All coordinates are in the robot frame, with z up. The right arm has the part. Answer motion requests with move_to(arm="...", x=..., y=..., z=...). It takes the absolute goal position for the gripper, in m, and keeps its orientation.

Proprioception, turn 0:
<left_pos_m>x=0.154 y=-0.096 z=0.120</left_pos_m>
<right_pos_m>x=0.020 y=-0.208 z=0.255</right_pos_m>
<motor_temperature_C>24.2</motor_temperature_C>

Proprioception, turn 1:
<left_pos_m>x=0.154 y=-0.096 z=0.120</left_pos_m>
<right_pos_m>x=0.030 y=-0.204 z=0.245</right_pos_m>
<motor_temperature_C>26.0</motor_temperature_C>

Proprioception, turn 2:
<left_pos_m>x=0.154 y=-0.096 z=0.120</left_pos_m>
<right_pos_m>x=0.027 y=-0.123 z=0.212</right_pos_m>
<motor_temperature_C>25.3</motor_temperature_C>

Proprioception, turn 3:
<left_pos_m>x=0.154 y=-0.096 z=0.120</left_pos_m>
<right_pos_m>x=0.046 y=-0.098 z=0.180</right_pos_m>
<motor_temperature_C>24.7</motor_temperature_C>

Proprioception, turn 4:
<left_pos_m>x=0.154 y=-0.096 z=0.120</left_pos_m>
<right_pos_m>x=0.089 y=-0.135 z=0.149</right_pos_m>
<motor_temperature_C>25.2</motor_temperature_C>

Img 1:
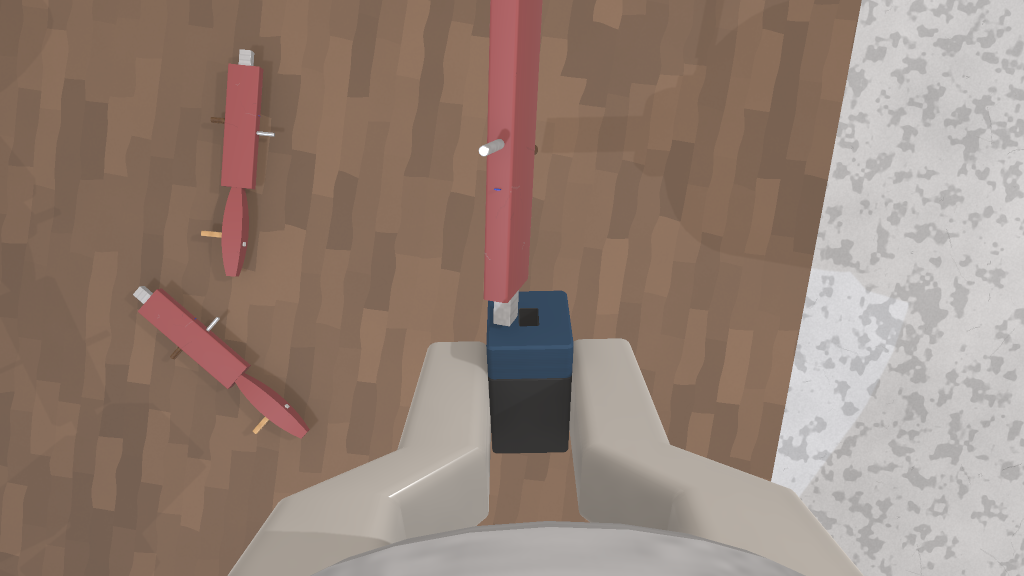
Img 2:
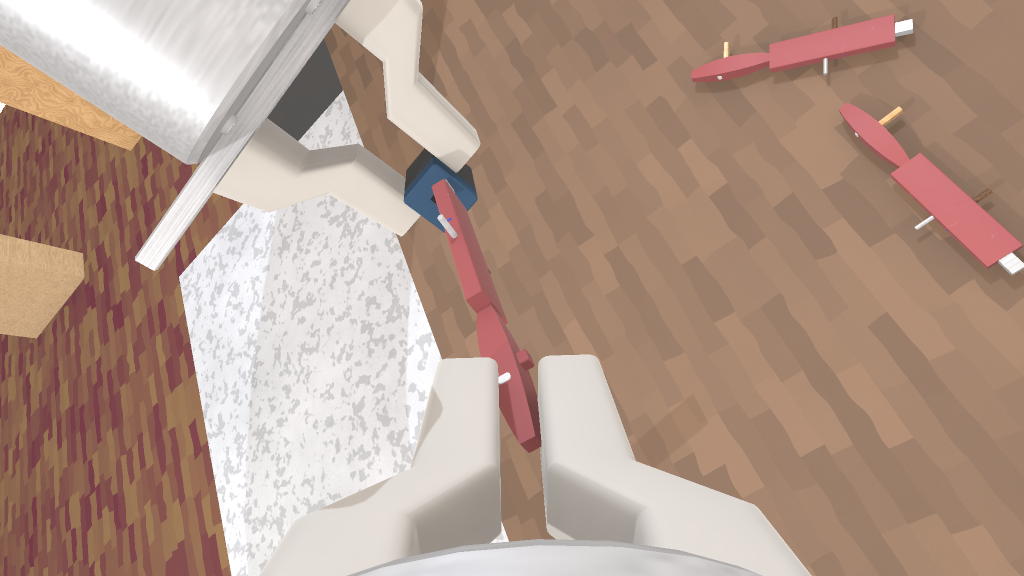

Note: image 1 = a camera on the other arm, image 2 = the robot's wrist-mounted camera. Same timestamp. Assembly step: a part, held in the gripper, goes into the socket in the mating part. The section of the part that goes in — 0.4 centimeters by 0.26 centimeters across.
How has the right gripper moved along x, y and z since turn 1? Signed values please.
x=0.059 y=0.069 z=-0.096
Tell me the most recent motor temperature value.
25.2 C
